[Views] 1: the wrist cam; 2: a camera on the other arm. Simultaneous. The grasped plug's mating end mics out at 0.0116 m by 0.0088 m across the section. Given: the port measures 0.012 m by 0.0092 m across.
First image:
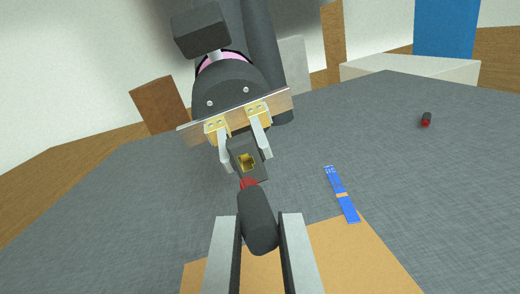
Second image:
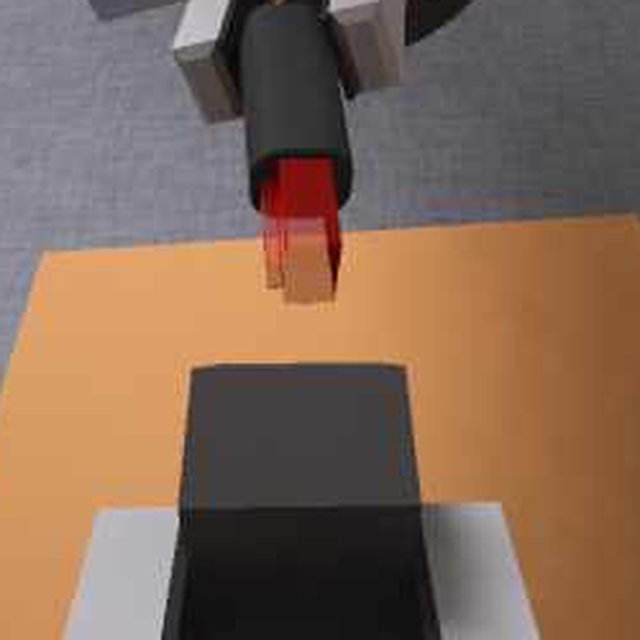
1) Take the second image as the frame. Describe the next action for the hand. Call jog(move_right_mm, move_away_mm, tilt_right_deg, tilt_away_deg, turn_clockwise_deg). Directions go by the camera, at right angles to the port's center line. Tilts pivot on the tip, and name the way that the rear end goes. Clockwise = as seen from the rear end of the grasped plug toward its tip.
jog(-0.5, -1.8, 4, 7, 3)
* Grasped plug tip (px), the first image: (248, 185)
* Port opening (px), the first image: (245, 162)
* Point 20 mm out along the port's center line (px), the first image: (247, 178)
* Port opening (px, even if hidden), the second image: (311, 442)
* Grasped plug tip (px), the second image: (312, 276)
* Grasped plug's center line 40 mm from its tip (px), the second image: (287, 67)
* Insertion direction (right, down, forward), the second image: [0.02, 0.68, -0.73]
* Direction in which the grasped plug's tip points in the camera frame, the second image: [0.10, 0.76, -0.64]
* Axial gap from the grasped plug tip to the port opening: 25.5 mm
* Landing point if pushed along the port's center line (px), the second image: (316, 453)
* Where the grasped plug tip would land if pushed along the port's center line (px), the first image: (245, 165)
